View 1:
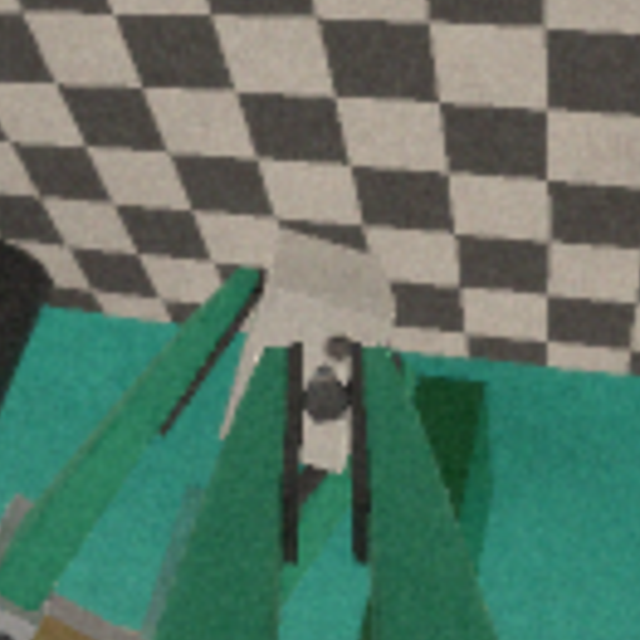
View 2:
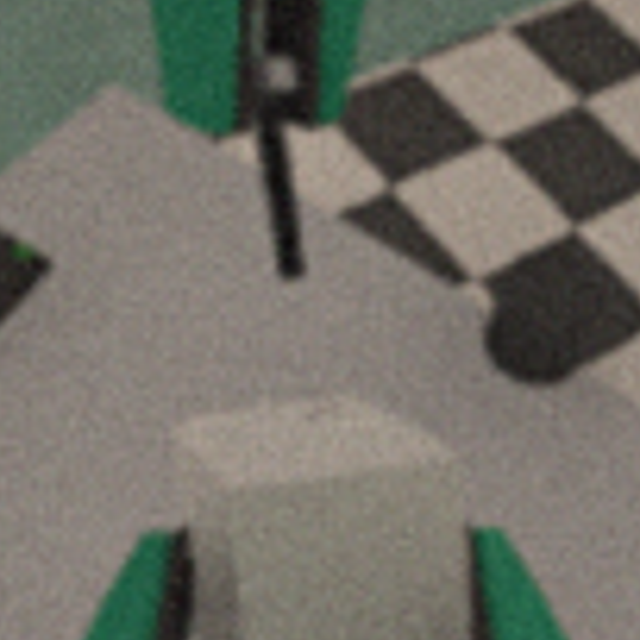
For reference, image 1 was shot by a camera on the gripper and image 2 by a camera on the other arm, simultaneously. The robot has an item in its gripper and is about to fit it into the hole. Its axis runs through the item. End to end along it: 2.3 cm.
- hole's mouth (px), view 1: (339, 348)
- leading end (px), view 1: (324, 376)
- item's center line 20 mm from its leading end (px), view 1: (325, 397)
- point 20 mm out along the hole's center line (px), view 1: (341, 382)
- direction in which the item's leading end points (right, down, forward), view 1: [0.03, 0.01, 1.00]
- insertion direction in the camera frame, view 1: [0.03, -0.13, 0.99]
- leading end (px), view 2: (293, 281)
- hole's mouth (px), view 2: (320, 410)
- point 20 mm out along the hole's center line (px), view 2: (305, 224)
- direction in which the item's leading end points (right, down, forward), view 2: [0.15, 0.99, -0.01]
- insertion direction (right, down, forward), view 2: [0.09, 0.99, 0.12]
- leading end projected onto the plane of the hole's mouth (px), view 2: (304, 415)
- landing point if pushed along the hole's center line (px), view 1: (323, 353)
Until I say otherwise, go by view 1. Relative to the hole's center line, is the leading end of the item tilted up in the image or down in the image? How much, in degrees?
down, 8°
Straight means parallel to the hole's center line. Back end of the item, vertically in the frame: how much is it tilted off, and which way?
8°, up
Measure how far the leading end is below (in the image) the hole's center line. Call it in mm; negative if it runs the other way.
0.9
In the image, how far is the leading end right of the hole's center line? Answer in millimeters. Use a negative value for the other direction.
-2.6
